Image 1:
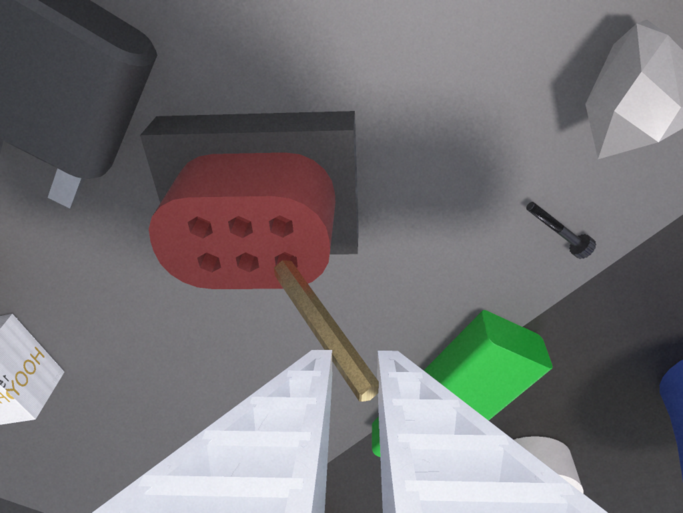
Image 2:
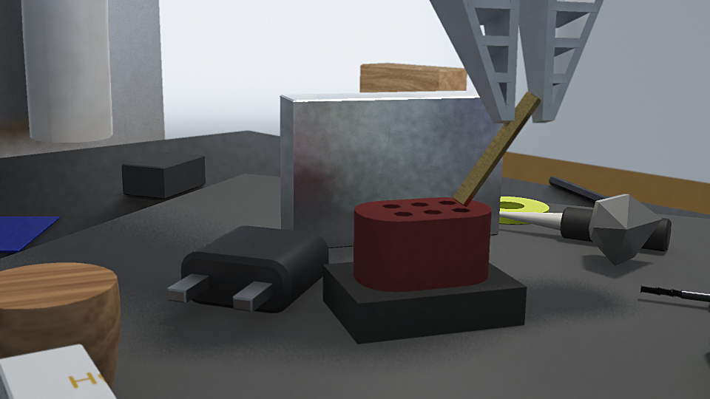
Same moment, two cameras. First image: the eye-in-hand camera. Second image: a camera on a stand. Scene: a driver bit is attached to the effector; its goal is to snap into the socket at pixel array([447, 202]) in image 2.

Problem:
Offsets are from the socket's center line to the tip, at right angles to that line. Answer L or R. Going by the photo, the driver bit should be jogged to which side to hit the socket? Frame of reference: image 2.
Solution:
L
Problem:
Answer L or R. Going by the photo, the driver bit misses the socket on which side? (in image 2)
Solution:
R
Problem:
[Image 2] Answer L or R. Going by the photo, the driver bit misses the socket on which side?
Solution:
R
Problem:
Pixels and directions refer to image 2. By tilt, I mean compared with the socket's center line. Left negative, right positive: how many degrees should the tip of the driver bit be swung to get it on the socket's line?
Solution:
32°
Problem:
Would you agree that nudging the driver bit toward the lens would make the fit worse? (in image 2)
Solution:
Yes
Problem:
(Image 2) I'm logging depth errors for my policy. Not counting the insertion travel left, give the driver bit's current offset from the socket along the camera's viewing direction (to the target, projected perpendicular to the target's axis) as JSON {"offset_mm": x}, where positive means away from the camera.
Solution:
{"offset_mm": -9.4}
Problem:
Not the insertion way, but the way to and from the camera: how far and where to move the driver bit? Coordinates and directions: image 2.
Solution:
9.4 mm farther from the camera
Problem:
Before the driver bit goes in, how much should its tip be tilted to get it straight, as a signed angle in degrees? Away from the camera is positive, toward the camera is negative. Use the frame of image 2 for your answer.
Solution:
+8°
